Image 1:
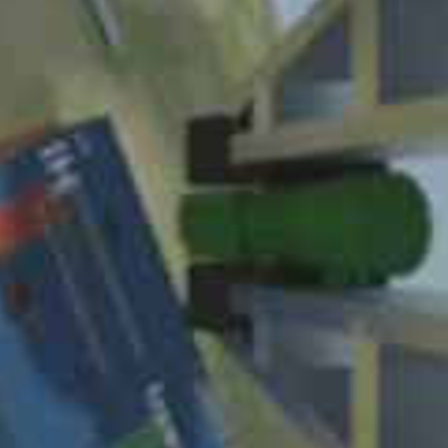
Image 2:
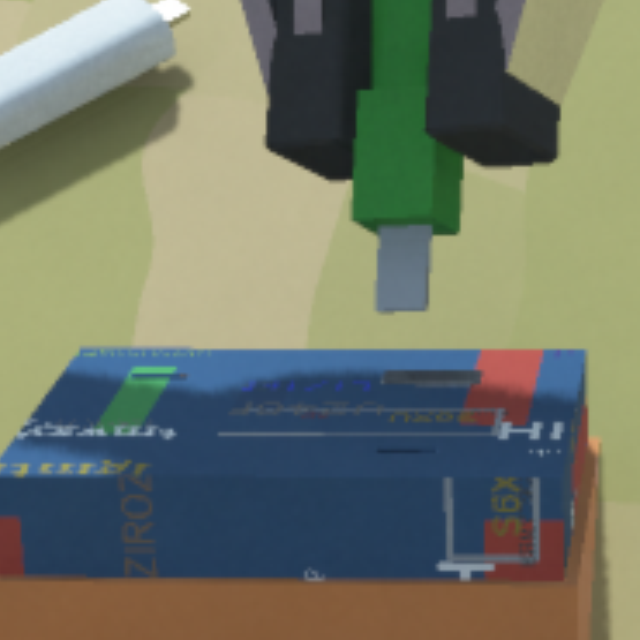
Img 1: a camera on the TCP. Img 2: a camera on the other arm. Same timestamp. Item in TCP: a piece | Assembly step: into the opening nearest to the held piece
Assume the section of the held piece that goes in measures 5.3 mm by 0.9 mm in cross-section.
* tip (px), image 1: [179, 224]
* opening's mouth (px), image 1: [114, 225]
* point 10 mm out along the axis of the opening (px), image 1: [173, 215]
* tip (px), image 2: [401, 310]
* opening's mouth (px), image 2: [406, 450]
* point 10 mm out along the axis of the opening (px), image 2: [403, 352]
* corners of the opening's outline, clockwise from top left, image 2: [379, 448], [436, 448], [435, 452], [377, 452]
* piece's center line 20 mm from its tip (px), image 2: [411, 112]
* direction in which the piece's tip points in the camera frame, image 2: [-0.05, 0.99, -0.17]
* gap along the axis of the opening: 13.1 mm
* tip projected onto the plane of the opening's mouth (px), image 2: [405, 438]
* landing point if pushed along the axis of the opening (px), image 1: [101, 237]

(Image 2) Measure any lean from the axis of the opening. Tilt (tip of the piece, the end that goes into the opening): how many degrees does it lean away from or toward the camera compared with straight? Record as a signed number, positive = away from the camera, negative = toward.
-28°

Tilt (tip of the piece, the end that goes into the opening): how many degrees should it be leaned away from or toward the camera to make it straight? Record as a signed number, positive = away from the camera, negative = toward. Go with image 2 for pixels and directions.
28°

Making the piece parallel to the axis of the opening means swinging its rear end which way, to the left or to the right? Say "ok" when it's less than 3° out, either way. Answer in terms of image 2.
left

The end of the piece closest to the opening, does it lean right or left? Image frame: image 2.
It leans left.

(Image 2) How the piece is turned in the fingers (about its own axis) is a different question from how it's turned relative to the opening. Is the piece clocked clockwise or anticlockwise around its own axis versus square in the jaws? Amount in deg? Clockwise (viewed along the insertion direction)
Can't tell exactly from this view: probably between 21° clockwise and 9° anticlockwise. A closer look or another angle would help.

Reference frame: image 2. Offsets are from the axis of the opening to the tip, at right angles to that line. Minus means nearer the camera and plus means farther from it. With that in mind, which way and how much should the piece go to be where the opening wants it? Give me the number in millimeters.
-3.7 mm

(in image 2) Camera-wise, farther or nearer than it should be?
Farther

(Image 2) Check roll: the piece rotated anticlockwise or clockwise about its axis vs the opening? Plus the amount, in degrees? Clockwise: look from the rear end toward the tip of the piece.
Hard to tell from this view: probably between 36° clockwise and 6° clockwise. I'd look again from closer, or from another side.

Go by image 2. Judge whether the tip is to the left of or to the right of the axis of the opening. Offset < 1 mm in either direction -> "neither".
neither

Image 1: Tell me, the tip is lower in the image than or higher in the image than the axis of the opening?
lower

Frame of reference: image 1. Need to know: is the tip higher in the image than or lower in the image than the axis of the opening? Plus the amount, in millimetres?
1.4 mm lower

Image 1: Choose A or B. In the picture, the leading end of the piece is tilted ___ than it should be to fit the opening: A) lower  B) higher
B

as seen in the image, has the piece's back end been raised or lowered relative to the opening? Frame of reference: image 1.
it's been lowered.
